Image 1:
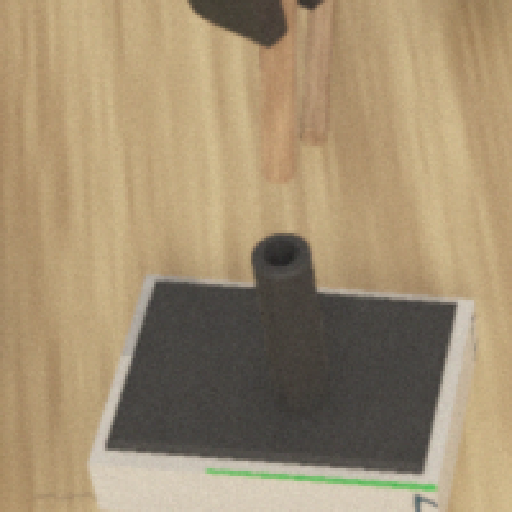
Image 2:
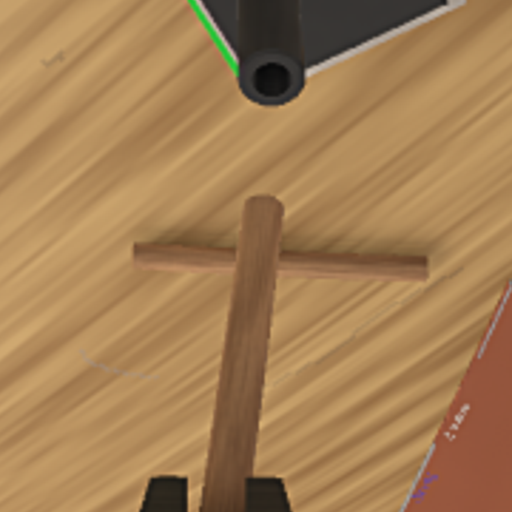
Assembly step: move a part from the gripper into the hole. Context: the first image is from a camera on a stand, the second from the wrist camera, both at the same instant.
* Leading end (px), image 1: (278, 170)
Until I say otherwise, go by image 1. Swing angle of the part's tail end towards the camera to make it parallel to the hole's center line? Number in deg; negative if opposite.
-14
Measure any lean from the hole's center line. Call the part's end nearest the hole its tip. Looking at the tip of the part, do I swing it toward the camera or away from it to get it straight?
Toward
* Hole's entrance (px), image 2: (271, 80)
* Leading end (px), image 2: (264, 206)
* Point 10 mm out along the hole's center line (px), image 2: (274, 132)
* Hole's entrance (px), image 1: (280, 253)
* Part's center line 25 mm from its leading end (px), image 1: (277, 60)
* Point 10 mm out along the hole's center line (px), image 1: (272, 199)
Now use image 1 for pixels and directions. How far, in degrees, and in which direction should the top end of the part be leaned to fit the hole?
4° to the left
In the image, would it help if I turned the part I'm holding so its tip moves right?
Yes
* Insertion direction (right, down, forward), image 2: [0.01, -0.44, 0.90]
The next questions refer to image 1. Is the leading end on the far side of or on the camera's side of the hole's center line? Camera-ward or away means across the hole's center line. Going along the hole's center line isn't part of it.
Camera's side
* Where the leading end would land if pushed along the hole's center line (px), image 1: (294, 270)
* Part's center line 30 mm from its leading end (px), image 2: (229, 472)
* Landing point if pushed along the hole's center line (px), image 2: (260, 104)
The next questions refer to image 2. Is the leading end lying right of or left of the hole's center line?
Left
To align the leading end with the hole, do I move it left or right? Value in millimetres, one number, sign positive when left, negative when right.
-1.3
